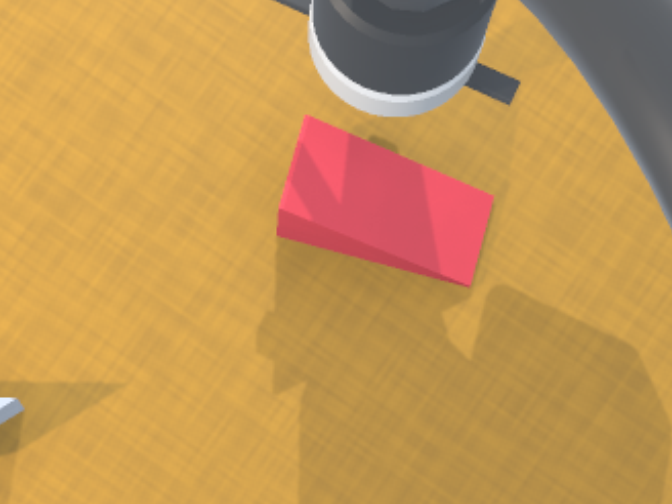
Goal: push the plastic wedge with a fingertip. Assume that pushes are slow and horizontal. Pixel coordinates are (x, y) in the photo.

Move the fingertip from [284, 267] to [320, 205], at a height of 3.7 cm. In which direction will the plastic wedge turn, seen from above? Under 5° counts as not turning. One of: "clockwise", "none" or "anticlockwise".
clockwise
